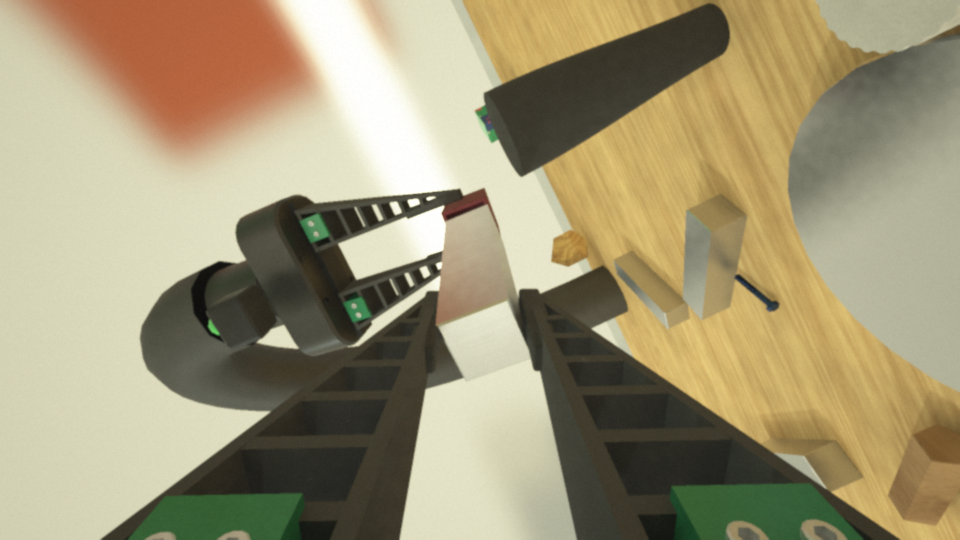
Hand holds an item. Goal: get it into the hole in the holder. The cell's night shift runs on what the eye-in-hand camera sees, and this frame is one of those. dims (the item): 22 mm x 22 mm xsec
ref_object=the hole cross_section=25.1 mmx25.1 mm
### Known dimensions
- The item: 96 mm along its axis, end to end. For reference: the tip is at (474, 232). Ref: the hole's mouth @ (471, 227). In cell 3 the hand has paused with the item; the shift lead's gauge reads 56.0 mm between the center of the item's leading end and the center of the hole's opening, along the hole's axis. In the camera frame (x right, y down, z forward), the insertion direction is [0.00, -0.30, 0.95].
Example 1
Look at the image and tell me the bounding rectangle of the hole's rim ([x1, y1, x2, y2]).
[445, 201, 497, 252]

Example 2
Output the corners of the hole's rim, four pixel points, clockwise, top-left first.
(445, 215), (483, 201), (497, 238), (460, 252)

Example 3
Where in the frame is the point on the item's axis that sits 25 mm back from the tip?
(476, 251)

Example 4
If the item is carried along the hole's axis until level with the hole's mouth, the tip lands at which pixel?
(475, 212)

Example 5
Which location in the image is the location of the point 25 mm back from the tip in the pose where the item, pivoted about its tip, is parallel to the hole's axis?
(474, 245)

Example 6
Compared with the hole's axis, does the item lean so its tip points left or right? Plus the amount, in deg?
2° left

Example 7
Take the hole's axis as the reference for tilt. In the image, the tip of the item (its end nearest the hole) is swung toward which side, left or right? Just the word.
left

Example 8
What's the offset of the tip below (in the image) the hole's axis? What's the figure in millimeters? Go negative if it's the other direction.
-9.1

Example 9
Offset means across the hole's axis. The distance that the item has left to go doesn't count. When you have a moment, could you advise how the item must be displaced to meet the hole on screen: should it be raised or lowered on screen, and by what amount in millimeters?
Lowered, 9.1 mm

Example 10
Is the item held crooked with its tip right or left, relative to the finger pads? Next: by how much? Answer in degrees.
2° left

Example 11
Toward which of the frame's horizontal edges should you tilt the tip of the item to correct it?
Toward the bottom edge

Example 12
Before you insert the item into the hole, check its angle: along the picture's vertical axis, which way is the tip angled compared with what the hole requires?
Up

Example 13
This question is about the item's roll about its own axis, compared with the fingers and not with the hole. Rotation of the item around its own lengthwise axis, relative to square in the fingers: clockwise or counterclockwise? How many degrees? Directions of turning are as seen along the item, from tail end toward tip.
21° counterclockwise

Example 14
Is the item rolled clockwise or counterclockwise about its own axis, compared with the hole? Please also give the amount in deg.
2° counterclockwise
